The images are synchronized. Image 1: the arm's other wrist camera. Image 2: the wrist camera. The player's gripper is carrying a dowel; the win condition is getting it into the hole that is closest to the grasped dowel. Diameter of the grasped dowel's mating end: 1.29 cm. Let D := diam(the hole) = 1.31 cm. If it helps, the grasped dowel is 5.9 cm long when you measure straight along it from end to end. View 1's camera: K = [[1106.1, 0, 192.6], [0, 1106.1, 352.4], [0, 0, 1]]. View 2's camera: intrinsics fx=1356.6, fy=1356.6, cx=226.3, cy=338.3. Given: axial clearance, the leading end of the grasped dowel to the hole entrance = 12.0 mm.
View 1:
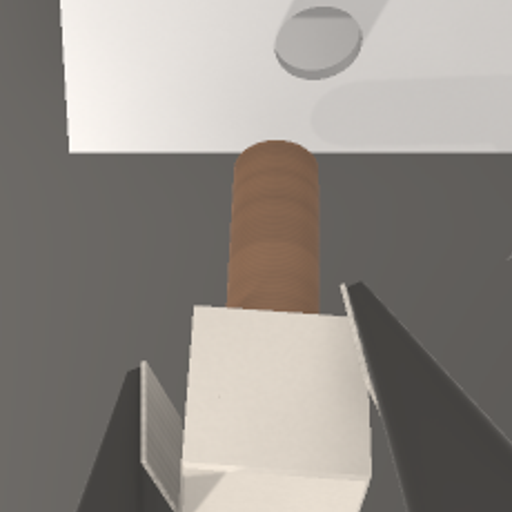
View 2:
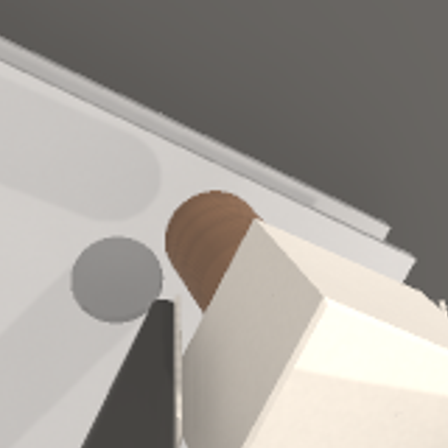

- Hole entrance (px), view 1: (318, 44)
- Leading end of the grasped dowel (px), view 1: (276, 171)
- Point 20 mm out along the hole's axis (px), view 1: (335, 132)
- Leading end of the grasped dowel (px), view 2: (212, 237)
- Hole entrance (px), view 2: (117, 280)
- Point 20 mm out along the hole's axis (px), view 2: (127, 335)
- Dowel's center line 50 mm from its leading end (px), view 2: (335, 398)
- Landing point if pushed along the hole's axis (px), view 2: (201, 210)
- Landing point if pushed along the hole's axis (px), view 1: (269, 119)

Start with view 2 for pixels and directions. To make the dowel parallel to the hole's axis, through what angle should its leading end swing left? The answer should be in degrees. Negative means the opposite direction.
-6

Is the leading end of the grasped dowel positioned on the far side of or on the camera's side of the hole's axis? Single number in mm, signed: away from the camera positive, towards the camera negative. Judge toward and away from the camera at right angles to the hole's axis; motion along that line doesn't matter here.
-6.6

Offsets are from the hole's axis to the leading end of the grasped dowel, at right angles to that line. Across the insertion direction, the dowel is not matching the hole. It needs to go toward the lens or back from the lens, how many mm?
Back from the lens, 6.6 mm.

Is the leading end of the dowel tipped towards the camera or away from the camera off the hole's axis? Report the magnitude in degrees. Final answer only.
Towards, 2°

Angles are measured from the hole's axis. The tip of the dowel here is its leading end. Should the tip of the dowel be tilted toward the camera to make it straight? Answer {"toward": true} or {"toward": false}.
{"toward": false}
